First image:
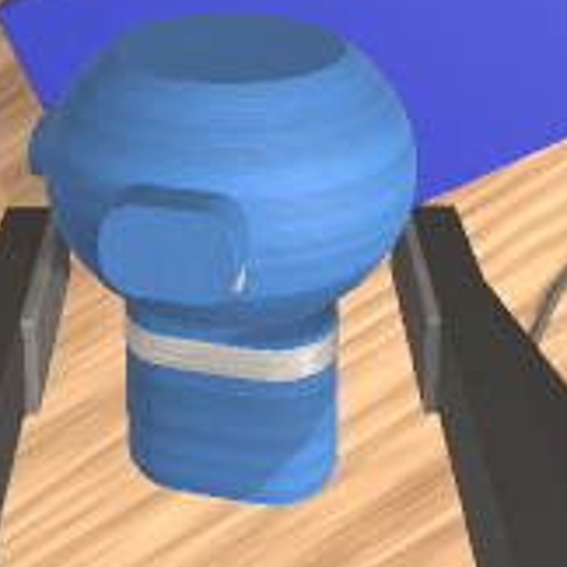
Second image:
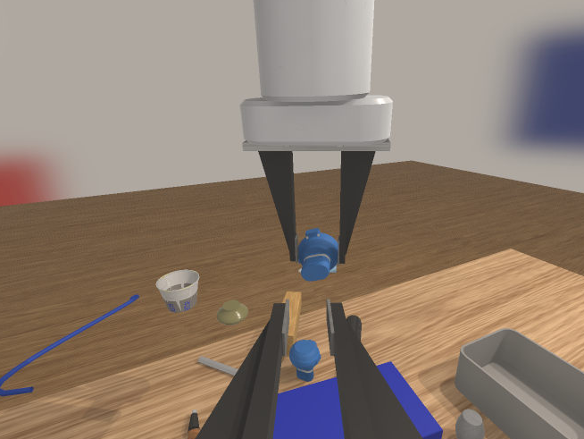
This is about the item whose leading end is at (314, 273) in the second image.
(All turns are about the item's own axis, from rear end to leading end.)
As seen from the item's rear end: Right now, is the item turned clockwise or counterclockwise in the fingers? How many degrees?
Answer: 15° clockwise
